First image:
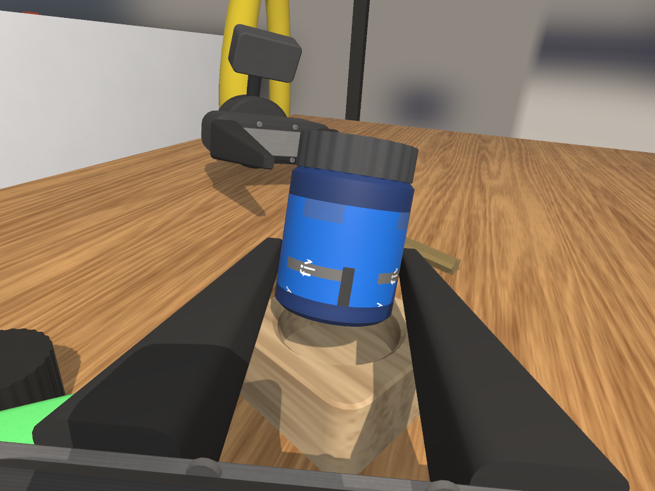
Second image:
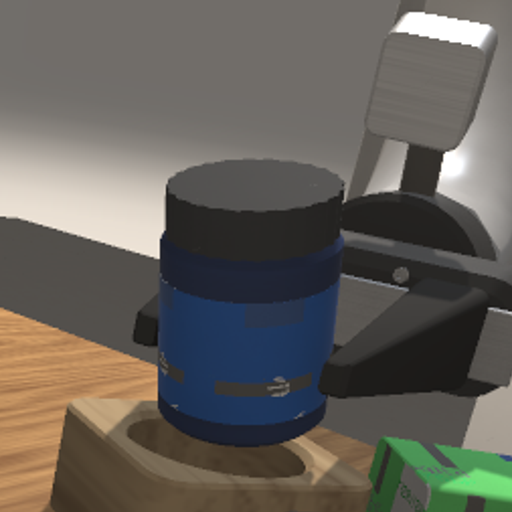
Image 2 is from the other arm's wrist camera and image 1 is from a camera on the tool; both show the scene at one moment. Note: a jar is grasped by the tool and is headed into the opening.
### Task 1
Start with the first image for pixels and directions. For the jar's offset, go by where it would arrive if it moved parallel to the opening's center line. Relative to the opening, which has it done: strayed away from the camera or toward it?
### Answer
toward
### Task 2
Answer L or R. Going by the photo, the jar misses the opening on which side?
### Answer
L
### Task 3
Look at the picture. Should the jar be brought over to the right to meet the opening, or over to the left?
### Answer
right
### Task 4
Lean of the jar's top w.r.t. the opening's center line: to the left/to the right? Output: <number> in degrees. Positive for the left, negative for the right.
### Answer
-4.7
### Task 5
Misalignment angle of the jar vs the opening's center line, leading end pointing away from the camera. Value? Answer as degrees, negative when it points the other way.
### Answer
-15.2
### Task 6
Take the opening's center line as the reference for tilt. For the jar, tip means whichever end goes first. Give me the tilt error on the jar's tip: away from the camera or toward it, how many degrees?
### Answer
Toward the camera, 15.2°
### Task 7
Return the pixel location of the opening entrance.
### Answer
(339, 320)
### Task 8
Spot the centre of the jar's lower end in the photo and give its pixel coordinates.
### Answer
(332, 306)
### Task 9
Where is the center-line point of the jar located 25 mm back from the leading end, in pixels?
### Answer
(342, 242)
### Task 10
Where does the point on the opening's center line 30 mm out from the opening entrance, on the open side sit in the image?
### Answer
(345, 253)
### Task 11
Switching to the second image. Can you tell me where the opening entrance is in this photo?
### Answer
(216, 441)
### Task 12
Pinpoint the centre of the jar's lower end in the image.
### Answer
(240, 409)
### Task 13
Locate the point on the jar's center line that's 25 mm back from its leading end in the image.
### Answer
(245, 325)
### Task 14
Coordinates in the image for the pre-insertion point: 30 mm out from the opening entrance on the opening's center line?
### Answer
(241, 335)
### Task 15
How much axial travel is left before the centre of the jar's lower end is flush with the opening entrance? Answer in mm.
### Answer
9.2 mm
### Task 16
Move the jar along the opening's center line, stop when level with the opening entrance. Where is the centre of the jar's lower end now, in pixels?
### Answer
(232, 441)
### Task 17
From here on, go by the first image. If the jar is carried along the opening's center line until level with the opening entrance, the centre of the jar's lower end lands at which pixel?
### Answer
(330, 326)
